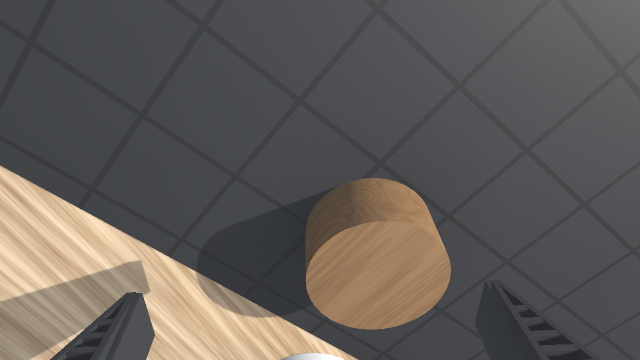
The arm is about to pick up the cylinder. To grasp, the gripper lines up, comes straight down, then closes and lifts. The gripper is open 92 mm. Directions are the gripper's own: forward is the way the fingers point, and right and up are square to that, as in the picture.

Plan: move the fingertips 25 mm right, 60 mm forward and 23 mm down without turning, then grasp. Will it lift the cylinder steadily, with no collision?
Yes.

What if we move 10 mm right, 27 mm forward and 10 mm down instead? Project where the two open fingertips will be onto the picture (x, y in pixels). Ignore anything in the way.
(208, 270) and (474, 262)
